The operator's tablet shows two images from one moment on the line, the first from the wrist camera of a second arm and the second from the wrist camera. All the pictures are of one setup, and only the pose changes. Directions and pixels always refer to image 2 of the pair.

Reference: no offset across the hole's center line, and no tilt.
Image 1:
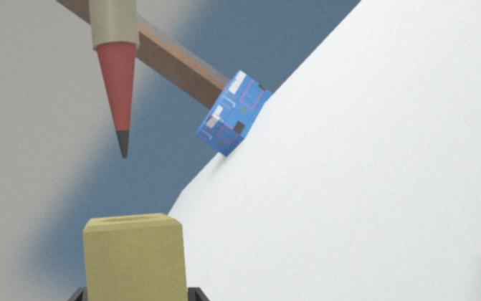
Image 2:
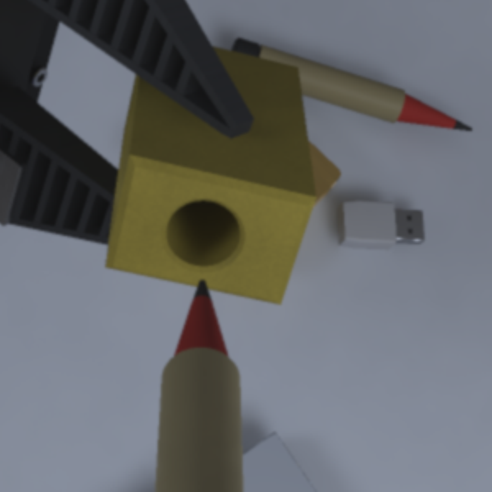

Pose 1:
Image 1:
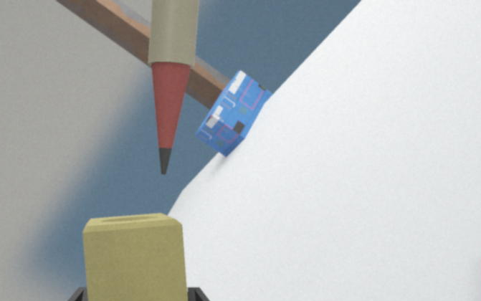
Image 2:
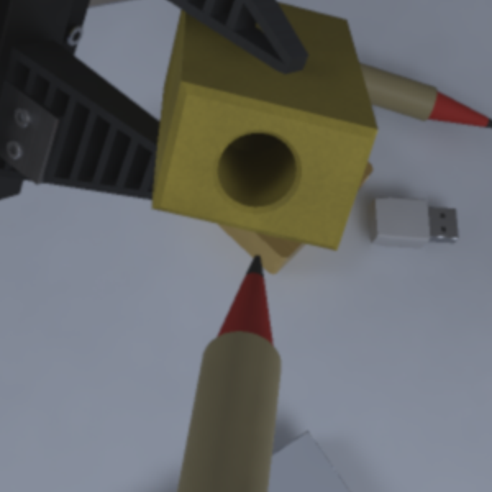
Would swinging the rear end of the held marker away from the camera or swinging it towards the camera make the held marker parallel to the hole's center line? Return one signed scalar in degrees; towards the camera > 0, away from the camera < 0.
6

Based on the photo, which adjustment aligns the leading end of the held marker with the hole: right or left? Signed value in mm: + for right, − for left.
0.9

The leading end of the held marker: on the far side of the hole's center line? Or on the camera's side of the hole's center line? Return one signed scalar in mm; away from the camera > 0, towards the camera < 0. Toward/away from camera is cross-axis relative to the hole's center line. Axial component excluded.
11.1
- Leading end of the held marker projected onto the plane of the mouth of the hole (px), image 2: [255, 228]

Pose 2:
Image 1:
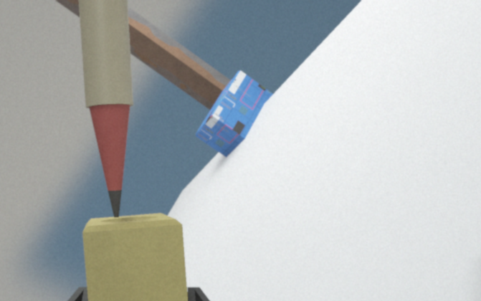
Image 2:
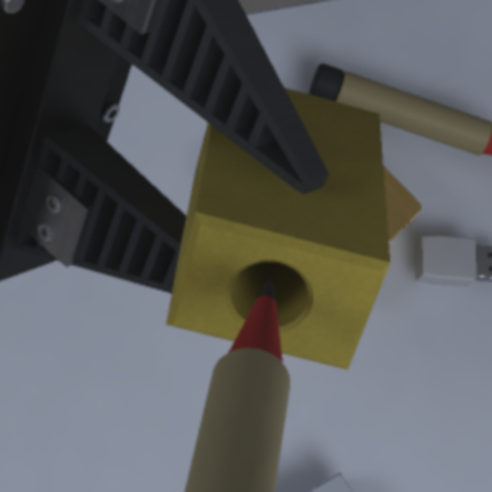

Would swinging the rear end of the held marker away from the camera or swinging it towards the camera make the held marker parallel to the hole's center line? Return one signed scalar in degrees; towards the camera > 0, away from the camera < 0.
0

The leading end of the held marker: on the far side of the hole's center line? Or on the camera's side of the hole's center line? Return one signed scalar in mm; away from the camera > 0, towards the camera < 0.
-3.7
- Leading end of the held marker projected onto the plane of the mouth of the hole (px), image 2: [270, 280]

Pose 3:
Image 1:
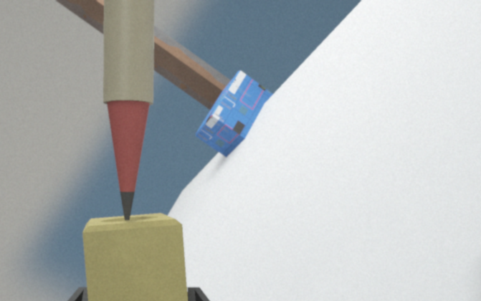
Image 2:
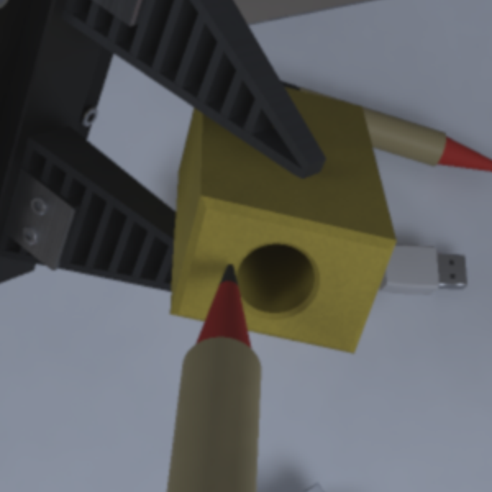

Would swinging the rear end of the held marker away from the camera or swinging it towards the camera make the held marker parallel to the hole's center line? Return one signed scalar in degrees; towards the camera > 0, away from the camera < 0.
4

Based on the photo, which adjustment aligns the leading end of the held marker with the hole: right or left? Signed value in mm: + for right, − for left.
8.1

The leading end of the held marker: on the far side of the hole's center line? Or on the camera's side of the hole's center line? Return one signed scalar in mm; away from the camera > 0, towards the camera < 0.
-3.7
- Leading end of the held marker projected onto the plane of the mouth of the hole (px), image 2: [230, 266]

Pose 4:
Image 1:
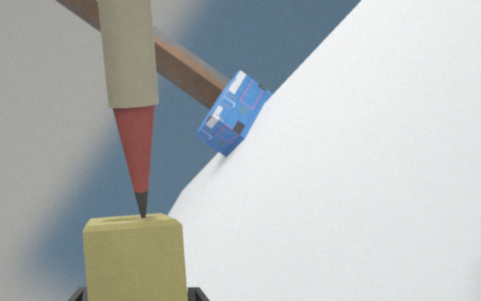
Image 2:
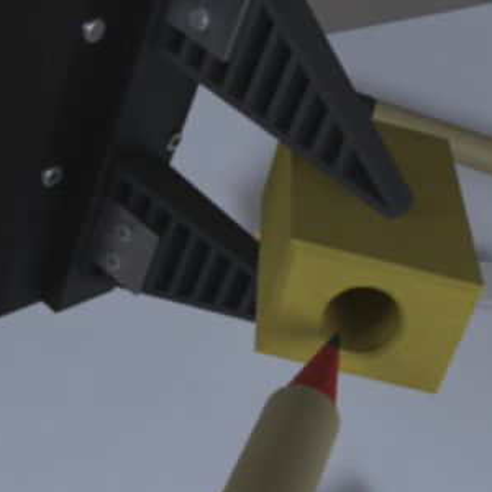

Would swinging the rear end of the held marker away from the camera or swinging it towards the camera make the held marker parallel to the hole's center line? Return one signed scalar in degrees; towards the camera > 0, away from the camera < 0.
-7

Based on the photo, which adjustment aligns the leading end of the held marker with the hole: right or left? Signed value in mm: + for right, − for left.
4.6

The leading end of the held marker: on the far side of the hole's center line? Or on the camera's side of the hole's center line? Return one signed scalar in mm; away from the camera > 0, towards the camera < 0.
2.2
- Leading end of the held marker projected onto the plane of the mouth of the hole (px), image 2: [337, 335]

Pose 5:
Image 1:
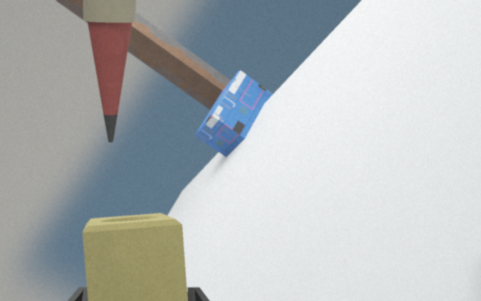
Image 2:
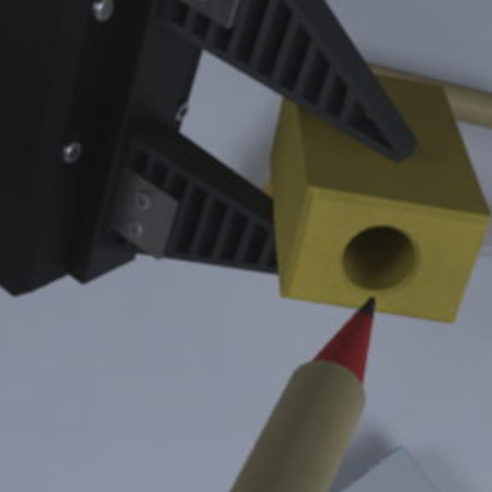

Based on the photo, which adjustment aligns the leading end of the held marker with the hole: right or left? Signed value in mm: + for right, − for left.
2.6

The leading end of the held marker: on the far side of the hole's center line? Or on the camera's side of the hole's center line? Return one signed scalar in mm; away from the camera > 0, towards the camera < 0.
-5.2
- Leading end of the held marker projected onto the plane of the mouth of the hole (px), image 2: [361, 241]
